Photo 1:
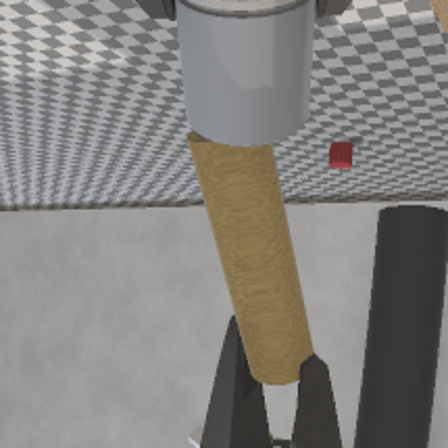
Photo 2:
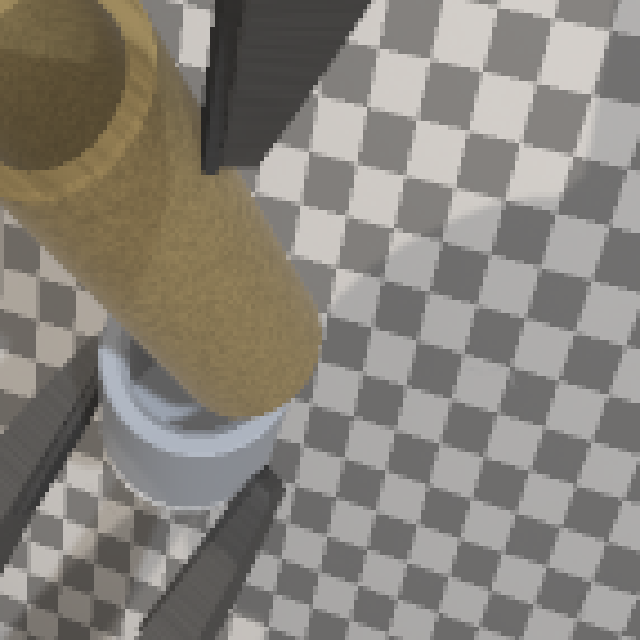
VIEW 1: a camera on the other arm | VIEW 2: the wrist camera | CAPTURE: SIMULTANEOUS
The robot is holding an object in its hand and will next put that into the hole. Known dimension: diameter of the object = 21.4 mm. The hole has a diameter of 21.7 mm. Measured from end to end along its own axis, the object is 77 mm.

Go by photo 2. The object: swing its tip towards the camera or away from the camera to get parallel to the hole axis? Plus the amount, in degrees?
7.1° towards

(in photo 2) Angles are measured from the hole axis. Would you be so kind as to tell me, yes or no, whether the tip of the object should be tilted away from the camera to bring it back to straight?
No

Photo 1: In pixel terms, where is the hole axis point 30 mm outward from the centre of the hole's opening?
[248, 210]

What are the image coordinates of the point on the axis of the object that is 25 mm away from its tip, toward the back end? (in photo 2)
[201, 282]

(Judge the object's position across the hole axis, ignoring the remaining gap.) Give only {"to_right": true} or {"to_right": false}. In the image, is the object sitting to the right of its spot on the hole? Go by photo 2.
{"to_right": true}

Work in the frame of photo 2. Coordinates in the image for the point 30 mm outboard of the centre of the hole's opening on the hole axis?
[214, 265]

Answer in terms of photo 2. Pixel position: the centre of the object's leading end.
[248, 344]

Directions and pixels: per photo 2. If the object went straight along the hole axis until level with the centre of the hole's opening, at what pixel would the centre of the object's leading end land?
[244, 360]

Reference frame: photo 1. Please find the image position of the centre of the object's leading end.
[226, 127]

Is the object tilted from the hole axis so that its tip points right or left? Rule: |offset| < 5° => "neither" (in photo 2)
right

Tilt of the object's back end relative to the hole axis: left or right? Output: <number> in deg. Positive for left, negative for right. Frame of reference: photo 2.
+18.6

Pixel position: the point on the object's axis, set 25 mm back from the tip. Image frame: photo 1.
[247, 216]

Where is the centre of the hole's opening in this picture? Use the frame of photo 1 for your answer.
[247, 112]

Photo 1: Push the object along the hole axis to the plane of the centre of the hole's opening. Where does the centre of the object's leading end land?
[225, 104]

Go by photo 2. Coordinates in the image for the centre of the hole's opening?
[199, 354]

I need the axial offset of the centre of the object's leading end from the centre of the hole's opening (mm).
6.3

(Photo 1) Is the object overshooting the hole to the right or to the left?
left

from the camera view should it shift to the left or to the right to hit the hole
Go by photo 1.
to the right
